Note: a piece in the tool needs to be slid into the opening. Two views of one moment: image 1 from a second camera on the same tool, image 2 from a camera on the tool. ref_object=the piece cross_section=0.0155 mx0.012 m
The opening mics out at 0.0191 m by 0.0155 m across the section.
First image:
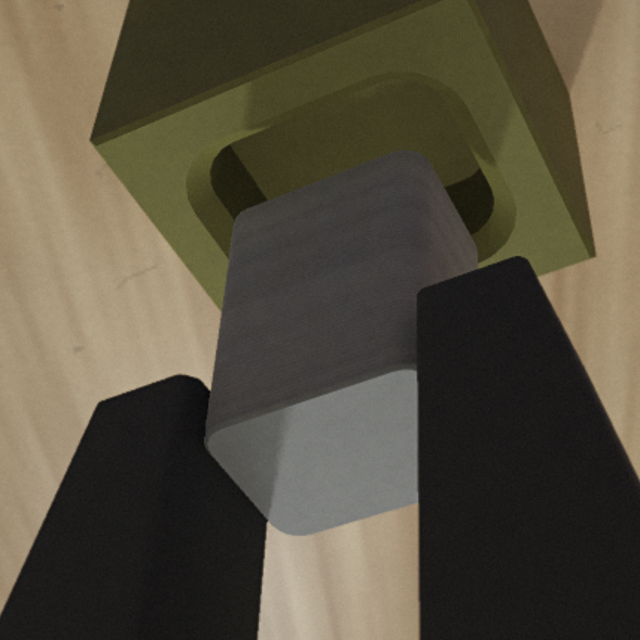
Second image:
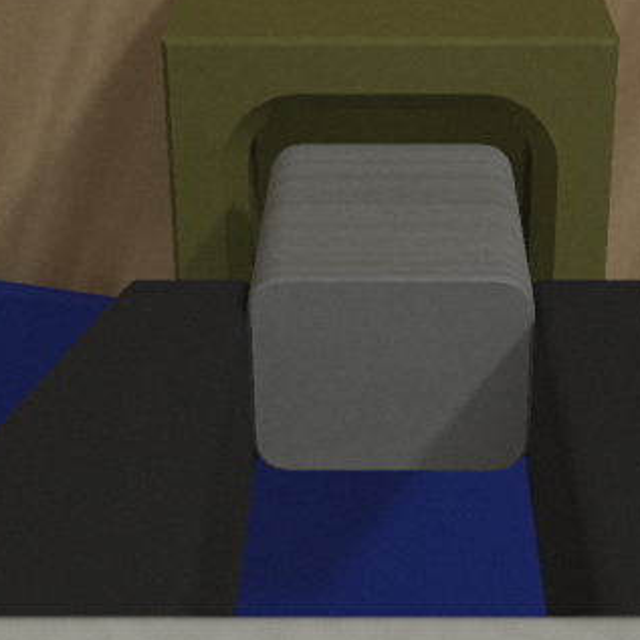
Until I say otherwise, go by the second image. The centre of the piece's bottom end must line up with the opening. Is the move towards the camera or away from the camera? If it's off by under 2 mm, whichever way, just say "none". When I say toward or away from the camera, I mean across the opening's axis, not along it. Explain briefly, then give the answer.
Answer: The second image: leading end at x=391, y=230, opening at x=390, y=227
The first image: leading end at x=356, y=238, opening at x=352, y=204
Let g be the gap along the axis, d the offset away from the second image's camera, and s the offset to the right in the second image
s ≈ 0.1 mm
In the second image it looks 0.2 mm out along the axis: 0.38 g + 0.93 d = 0.2
In the first image it looks 2.5 mm out along the axis: 0.62 g - 0.69 d + 0.37 s = 2.5
Solving: g = 2.9 mm, d = -1.0 mm
So: none
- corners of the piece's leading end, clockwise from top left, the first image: x=223, y=215, x=418, y=139, x=485, y=260, x=301, y=325
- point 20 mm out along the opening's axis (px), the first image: x=345, y=398
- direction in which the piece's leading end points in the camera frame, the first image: [0.00, -0.71, 0.71]
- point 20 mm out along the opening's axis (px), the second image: x=389, y=359
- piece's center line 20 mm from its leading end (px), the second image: x=390, y=366
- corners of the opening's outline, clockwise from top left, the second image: x=244, y=117, x=536, y=117, x=528, y=332, x=252, y=331
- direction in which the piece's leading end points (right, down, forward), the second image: [0.00, -0.45, 0.89]
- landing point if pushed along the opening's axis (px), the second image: x=391, y=214
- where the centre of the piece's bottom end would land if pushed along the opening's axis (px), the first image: x=357, y=214
